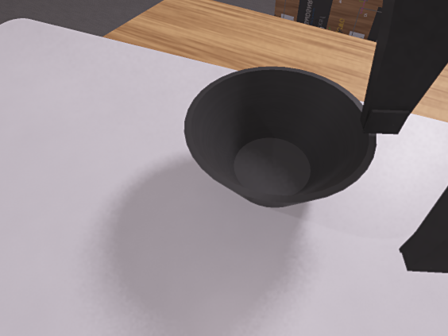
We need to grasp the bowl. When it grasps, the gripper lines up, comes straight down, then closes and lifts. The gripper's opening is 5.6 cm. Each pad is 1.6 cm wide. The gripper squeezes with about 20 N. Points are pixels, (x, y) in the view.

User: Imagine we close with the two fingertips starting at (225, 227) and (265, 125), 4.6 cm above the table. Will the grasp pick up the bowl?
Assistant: No.
